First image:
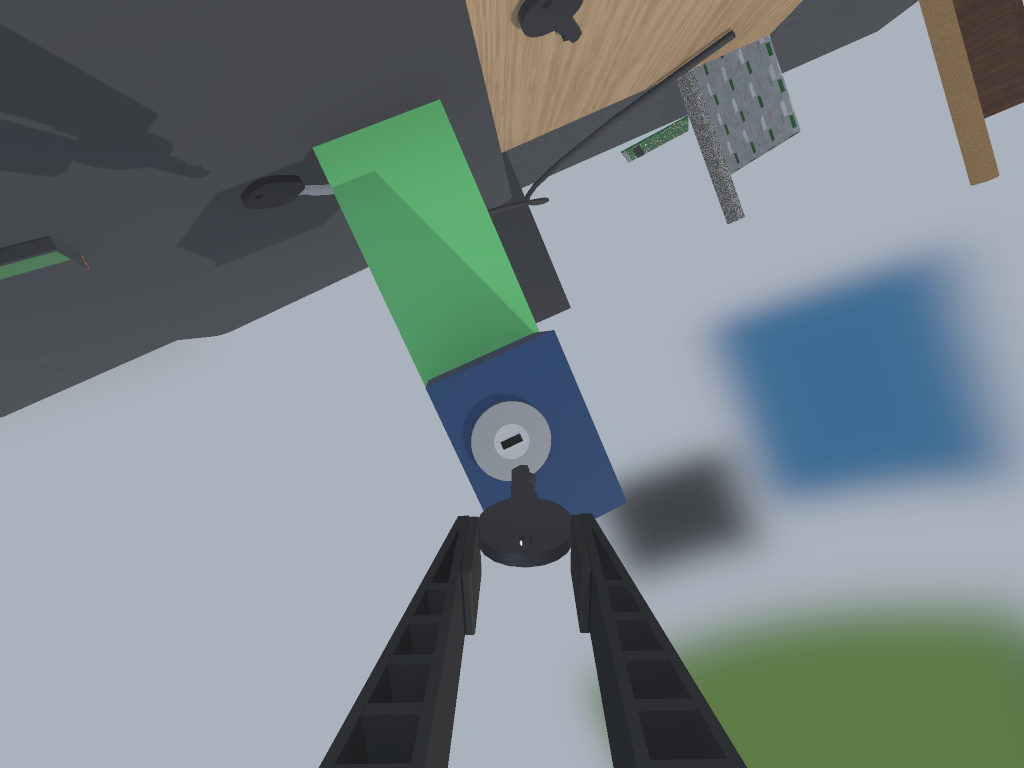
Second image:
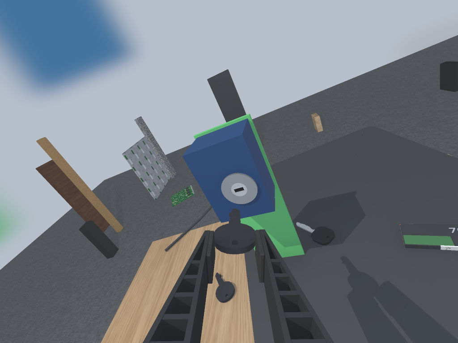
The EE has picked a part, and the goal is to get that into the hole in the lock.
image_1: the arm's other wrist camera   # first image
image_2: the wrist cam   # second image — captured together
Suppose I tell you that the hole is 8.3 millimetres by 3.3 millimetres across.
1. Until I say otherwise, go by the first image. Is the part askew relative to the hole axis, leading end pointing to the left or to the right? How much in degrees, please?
Right, 9°
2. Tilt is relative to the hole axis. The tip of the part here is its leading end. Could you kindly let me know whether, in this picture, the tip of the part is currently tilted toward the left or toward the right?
The tip is tilted toward the right.
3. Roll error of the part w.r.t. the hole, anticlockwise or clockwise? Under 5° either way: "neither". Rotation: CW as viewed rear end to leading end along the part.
Clockwise
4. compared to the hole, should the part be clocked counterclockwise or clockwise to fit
counterclockwise
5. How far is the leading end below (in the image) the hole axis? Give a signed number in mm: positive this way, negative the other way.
3
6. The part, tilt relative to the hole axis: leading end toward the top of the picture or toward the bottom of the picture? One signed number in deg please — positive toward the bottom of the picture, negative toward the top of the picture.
-13
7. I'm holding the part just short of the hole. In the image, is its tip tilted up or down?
Up
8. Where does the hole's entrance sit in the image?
[511, 441]
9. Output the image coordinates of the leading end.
[523, 468]
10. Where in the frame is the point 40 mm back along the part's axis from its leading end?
[525, 546]
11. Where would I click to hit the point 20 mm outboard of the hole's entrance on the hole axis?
[520, 453]
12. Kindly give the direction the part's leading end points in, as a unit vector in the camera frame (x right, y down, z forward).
[0.00, -0.30, 0.95]
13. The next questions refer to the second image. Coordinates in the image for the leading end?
[234, 210]
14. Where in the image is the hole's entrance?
[239, 189]
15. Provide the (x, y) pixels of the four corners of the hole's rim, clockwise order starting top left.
[233, 189], [242, 186], [244, 190], [235, 192]
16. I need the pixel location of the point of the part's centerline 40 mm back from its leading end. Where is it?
[235, 245]
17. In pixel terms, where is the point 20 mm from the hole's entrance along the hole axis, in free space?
[235, 204]
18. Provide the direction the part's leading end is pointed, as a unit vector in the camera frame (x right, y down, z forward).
[0.00, -0.30, 0.95]
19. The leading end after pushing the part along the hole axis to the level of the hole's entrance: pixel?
[239, 187]
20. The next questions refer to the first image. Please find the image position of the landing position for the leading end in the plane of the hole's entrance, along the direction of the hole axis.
[510, 449]
